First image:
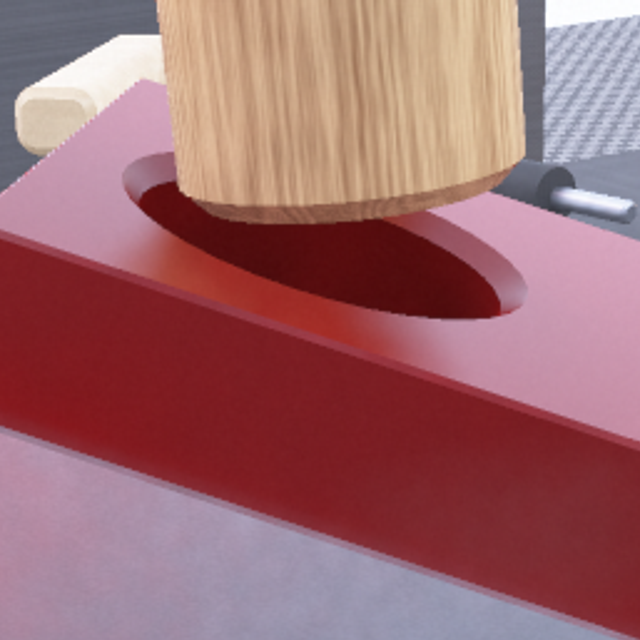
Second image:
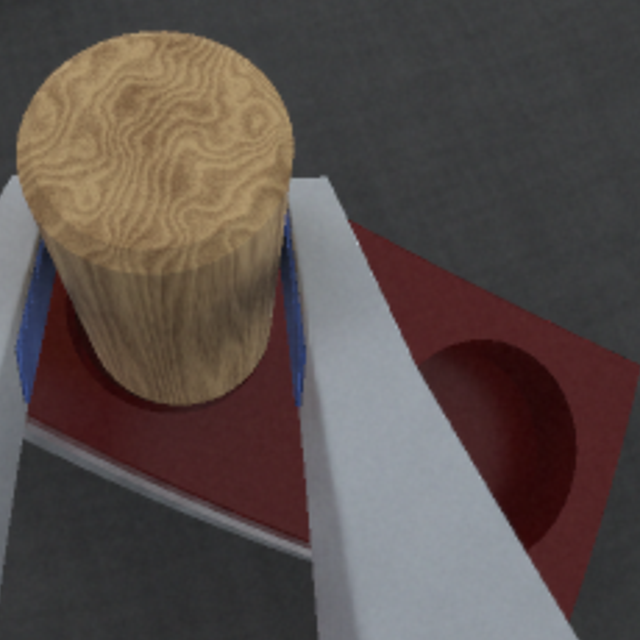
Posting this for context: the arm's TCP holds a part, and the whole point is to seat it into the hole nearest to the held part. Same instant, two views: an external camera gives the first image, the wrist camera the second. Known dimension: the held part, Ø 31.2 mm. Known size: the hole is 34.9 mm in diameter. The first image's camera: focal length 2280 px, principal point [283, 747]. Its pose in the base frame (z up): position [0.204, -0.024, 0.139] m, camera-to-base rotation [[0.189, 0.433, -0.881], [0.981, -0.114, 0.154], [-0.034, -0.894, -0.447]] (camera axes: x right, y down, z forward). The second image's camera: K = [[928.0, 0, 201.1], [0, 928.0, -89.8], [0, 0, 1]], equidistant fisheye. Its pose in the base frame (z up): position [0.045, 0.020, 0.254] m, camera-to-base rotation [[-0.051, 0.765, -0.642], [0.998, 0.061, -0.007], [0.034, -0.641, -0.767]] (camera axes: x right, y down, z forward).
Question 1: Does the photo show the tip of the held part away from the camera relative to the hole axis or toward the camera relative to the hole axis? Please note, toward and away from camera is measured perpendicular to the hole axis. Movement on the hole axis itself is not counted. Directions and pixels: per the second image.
toward
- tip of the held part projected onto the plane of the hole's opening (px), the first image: [337, 243]
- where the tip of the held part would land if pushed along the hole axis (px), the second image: [172, 325]
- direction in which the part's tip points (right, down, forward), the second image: [0.03, 0.68, 0.74]
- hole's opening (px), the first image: [327, 231]

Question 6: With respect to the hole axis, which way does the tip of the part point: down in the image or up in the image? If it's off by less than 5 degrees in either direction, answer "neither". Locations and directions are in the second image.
down

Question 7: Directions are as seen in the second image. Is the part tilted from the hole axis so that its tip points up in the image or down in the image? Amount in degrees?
17 degrees down
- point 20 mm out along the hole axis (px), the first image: [390, 16]
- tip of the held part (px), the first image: [353, 188]

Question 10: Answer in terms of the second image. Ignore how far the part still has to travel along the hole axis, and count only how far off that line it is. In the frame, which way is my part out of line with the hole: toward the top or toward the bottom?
bottom
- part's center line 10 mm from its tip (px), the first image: [343, 74]
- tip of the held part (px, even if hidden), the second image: [180, 322]

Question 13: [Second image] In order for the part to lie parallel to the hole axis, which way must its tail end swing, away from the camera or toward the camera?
away

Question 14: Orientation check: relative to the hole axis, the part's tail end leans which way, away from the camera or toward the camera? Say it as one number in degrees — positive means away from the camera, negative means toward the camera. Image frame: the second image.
-14
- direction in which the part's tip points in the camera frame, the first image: [0.10, 0.90, 0.42]
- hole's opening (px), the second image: [171, 309]
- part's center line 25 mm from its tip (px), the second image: [173, 274]

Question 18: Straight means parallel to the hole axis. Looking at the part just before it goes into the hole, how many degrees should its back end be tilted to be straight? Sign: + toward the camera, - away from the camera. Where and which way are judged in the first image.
+3°

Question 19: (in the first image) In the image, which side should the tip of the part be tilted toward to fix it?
Left

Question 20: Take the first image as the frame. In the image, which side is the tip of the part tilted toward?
Right
